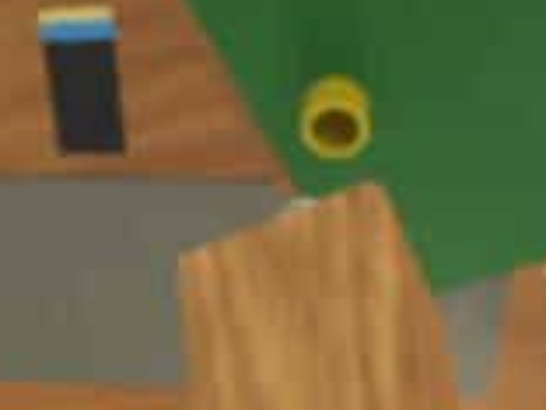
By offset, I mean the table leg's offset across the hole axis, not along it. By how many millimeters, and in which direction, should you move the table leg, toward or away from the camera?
4.5 mm toward the camera
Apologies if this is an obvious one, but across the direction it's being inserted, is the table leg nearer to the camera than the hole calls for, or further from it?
further
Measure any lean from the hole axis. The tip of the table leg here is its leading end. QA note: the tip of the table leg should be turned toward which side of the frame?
Right
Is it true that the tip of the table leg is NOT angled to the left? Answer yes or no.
no
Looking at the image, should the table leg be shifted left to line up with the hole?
No
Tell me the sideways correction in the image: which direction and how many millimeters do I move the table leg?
Right, 4.3 mm
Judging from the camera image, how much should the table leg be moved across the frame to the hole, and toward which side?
4.3 mm toward the right
